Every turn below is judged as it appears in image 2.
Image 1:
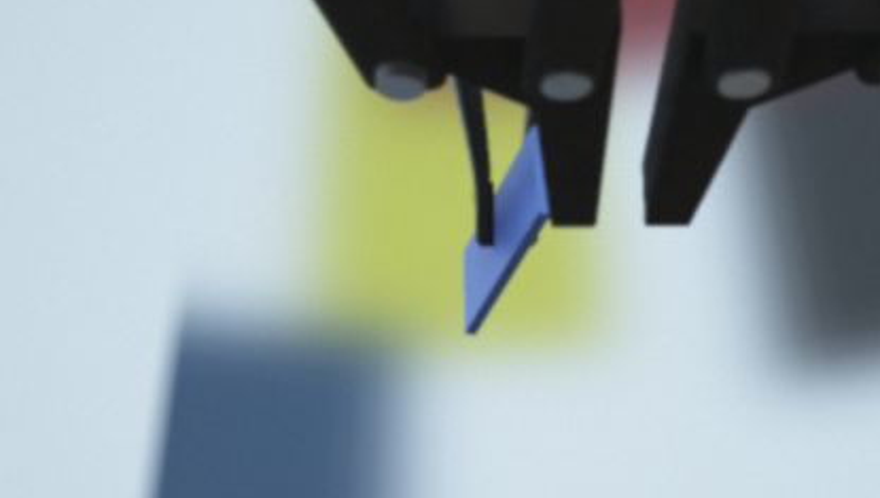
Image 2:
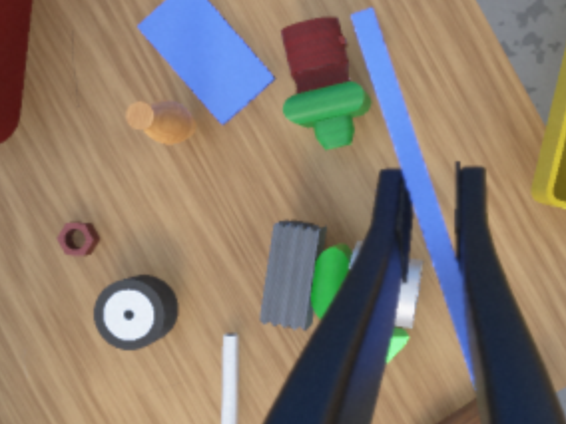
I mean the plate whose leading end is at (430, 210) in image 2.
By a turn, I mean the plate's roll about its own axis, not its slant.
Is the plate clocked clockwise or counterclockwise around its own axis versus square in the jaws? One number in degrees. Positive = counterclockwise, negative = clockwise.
17
